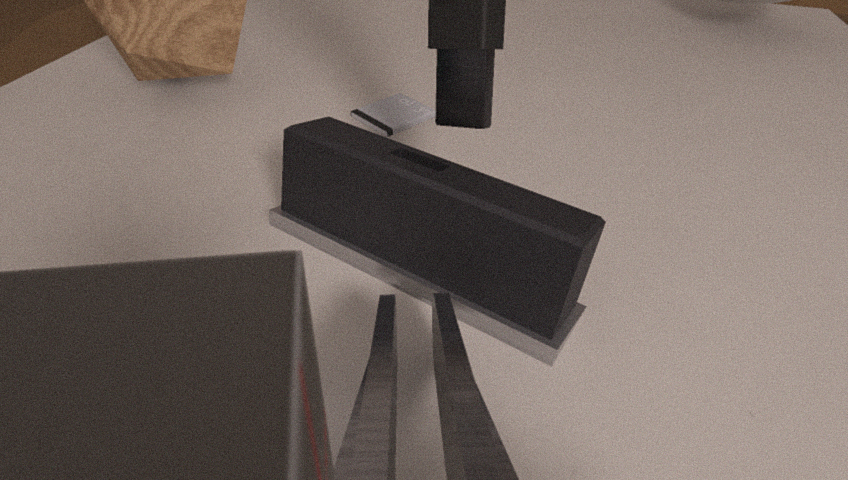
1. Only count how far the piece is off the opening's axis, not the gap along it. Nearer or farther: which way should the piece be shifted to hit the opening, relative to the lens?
Nearer
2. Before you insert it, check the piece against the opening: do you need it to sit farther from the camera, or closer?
Closer
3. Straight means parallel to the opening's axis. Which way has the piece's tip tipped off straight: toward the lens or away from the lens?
Toward the lens, by 10°.
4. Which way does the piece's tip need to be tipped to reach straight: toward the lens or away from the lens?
Away from the lens, by 10°.
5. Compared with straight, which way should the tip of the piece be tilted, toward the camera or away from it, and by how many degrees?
Away from the camera, 10°
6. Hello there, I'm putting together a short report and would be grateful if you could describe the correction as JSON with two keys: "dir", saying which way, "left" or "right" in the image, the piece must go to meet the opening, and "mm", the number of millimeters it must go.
{"dir": "left", "mm": 11}
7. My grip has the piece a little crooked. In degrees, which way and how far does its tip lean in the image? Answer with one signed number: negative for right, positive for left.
-9°
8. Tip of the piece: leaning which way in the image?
Right
